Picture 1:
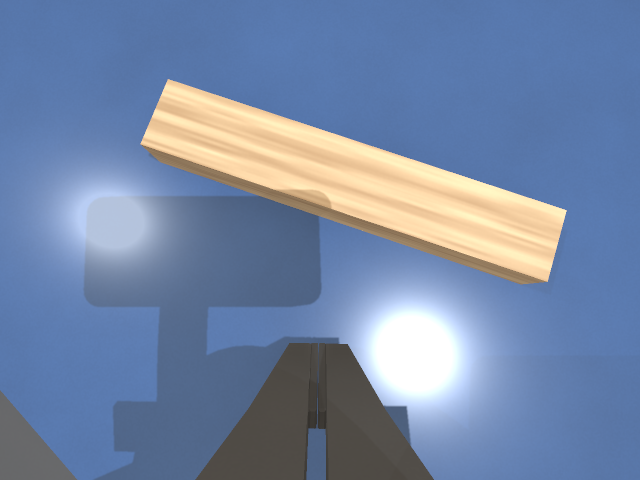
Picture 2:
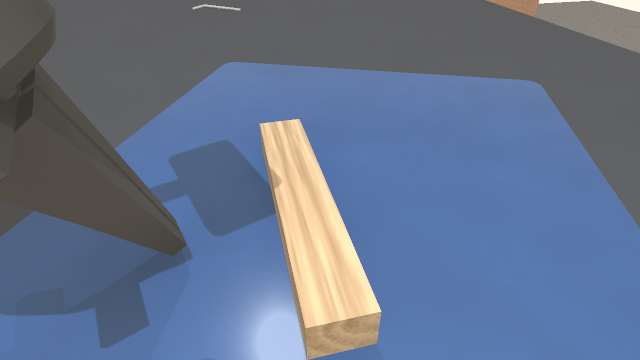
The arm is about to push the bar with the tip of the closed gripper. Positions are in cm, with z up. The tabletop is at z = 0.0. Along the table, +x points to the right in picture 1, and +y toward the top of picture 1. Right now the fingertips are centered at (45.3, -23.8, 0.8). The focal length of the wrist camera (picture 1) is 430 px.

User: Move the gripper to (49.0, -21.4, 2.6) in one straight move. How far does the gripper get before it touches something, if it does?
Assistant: All the way

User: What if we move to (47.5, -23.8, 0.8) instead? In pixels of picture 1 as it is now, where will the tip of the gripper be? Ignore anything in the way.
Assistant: (389, 350)

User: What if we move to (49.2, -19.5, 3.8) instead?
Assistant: (474, 185)

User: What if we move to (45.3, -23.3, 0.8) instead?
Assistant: (318, 335)

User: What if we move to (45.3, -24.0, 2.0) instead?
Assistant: (318, 362)
